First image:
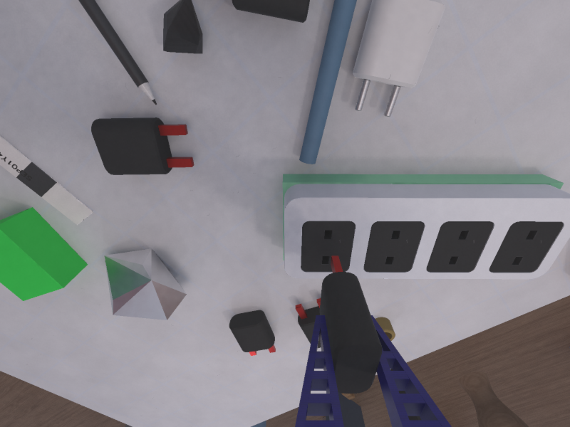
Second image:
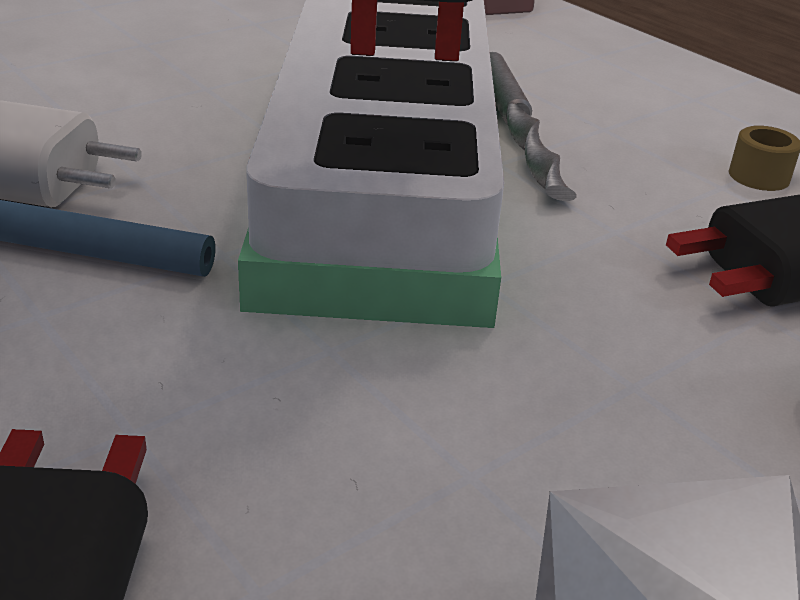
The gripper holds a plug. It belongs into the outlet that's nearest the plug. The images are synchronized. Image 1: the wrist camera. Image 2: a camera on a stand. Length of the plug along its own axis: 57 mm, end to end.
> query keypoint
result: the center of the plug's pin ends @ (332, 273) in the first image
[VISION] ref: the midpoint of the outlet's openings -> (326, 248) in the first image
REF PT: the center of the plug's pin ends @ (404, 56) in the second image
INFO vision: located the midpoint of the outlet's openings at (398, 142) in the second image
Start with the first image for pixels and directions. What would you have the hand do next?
It's lined up and straight, so push it straight in.
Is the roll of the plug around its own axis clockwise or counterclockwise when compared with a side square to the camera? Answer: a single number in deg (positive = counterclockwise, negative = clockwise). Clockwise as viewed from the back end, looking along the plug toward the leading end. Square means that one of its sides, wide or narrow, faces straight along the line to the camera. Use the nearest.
-15
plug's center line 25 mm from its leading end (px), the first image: (340, 307)
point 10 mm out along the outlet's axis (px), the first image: (329, 257)
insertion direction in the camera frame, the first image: [0.00, -0.47, 0.88]
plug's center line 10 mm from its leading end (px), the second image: (406, 18)
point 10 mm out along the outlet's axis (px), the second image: (399, 109)
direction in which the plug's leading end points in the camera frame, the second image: [-0.06, 0.82, 0.57]
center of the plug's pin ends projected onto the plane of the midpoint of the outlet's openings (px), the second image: (399, 142)
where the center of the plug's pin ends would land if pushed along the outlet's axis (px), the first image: (327, 248)
